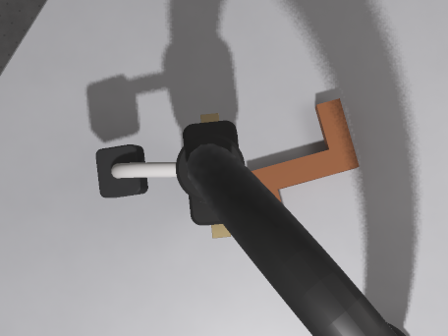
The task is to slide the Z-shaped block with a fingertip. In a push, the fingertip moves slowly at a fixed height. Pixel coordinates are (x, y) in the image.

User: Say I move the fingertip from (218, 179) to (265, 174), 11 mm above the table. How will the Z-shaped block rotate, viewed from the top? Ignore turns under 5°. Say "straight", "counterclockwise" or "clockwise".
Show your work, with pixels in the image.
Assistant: In the image, it goes mostly right.
The center of mass is at (302, 170).
The push's line passes through the center of mass.
Pushing right, through the center of mass, slides it with almost no turn.
Answer: straight
